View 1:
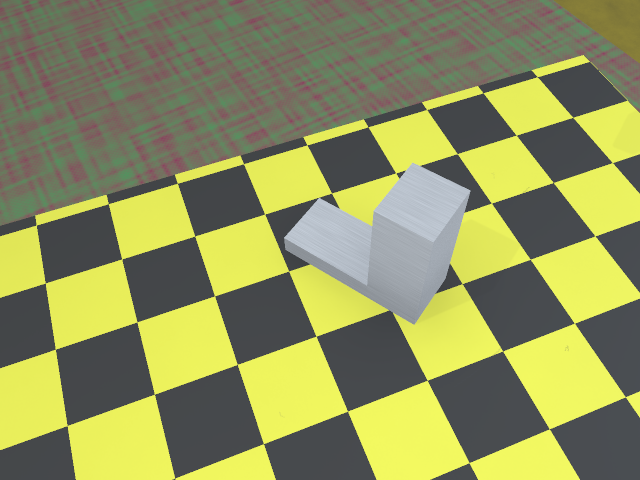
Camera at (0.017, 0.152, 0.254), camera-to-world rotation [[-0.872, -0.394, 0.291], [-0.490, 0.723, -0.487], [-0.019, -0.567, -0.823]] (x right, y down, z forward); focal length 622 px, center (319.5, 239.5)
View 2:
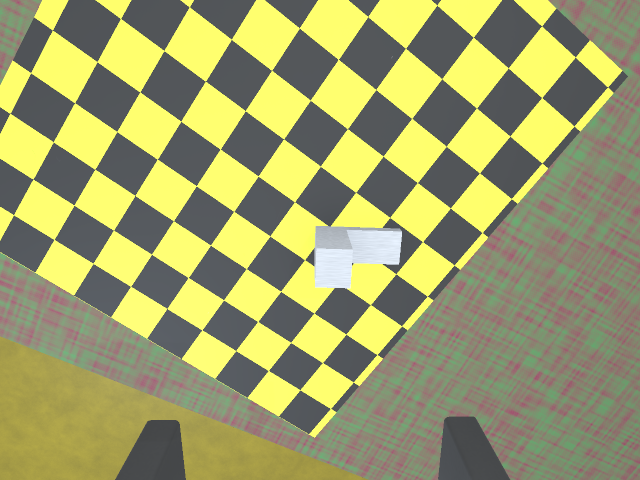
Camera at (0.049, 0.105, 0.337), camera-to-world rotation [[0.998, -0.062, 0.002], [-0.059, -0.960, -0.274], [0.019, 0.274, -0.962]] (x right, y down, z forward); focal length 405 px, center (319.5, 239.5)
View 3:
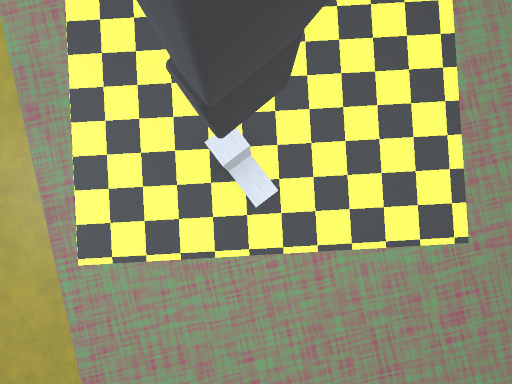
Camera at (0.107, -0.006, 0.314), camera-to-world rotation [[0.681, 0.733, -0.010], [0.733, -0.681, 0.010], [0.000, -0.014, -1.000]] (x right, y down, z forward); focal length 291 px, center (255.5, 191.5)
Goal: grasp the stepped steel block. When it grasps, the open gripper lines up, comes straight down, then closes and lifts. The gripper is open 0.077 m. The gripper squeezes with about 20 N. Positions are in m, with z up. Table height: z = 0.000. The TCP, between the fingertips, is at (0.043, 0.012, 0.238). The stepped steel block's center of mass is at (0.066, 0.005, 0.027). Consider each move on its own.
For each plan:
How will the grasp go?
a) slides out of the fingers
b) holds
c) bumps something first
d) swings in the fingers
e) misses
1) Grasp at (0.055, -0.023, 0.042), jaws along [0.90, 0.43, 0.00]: a
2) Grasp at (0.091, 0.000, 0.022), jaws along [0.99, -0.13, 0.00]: c
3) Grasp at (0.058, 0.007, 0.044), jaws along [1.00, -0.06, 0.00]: b
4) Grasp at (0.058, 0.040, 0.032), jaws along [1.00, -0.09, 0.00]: e
